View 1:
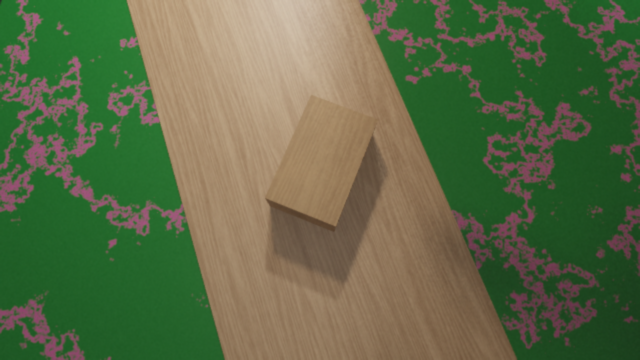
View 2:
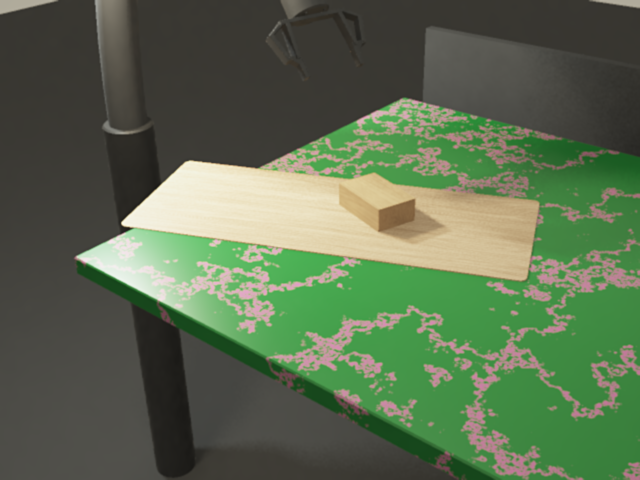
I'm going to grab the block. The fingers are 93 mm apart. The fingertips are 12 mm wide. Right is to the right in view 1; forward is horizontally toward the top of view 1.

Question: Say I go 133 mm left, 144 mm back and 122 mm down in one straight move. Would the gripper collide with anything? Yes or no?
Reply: No
